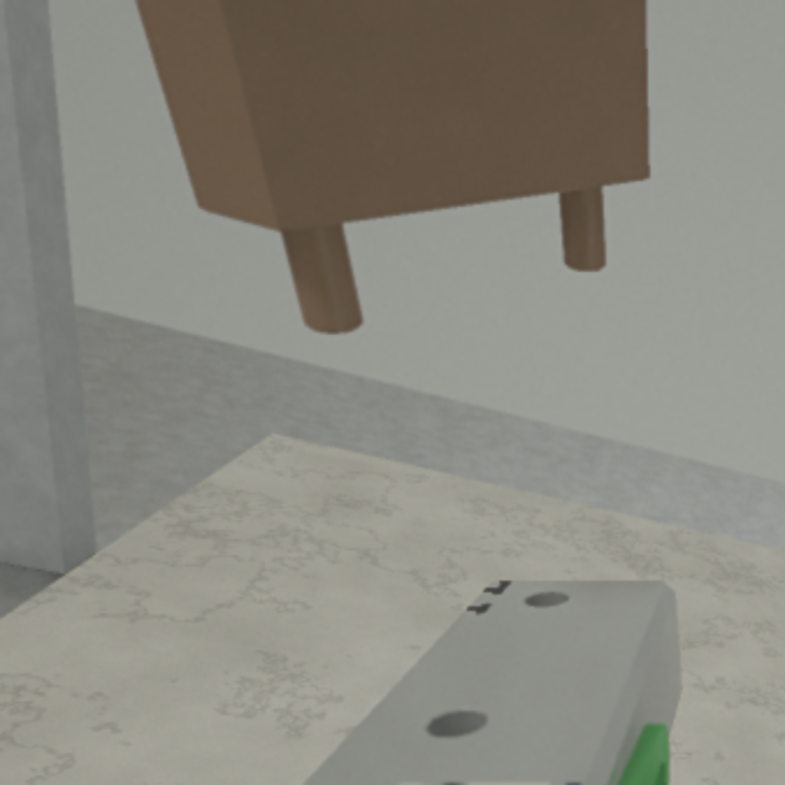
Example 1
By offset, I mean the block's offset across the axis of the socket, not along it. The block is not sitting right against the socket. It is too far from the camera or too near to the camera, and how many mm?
Too far from the camera, by 11.3 mm.

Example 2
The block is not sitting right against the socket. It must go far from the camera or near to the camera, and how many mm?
Near to the camera, by 11.3 mm.

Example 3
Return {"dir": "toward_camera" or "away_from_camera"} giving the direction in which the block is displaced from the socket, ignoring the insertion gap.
{"dir": "away_from_camera"}

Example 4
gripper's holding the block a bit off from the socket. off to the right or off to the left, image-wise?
to the right

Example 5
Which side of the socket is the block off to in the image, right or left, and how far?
Right, 3.3 mm

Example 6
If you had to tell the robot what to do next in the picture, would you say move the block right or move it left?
I'd say move it left.

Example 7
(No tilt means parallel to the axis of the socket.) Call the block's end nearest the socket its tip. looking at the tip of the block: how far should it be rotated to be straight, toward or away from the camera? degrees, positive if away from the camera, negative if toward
-12°

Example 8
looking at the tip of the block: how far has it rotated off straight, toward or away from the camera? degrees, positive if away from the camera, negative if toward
+12°

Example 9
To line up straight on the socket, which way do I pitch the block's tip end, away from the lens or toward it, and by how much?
Toward the lens, 12°
